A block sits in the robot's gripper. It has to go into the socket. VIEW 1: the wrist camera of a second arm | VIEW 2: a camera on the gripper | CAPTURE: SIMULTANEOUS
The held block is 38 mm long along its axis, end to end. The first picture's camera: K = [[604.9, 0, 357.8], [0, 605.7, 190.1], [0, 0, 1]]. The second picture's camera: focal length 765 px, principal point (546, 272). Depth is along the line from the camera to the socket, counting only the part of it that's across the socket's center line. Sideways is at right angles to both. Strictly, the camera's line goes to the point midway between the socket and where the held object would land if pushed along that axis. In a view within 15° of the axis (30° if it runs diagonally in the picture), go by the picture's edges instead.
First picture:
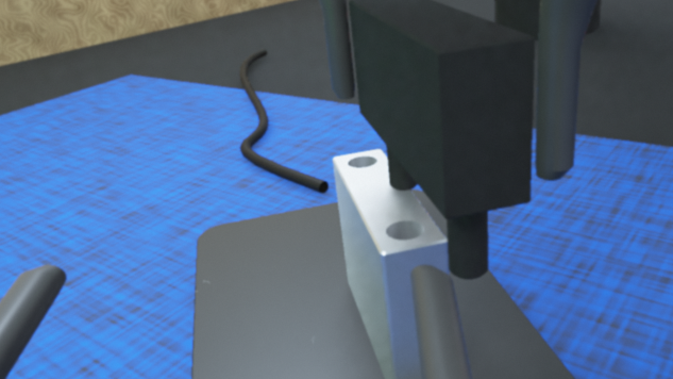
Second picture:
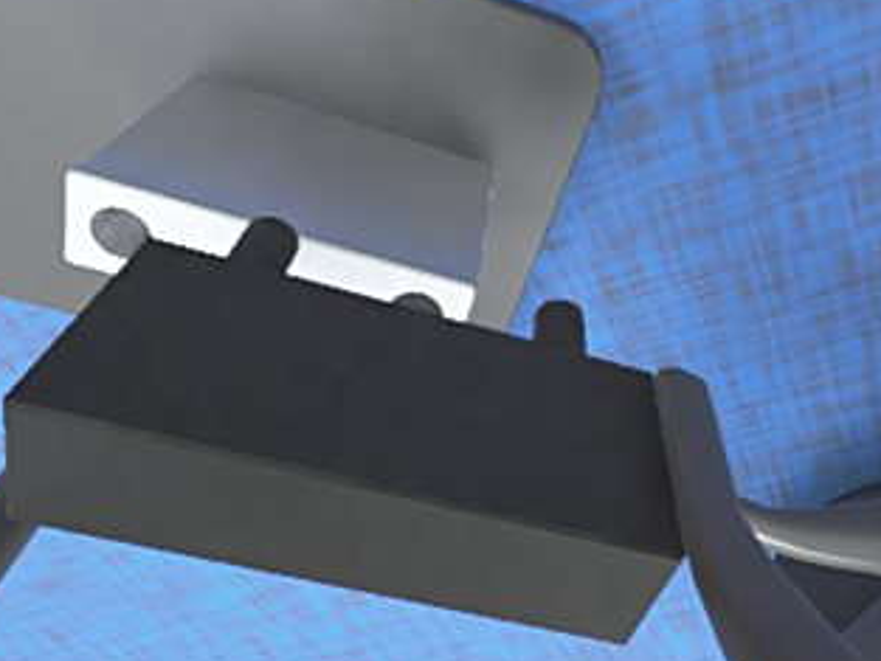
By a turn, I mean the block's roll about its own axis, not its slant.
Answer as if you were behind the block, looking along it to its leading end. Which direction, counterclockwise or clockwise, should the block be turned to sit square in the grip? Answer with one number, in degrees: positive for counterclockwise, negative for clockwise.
19
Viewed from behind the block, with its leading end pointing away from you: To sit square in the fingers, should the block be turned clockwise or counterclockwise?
counterclockwise
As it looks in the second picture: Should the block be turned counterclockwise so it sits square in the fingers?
yes
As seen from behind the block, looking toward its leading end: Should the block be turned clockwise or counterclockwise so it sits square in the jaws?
counterclockwise
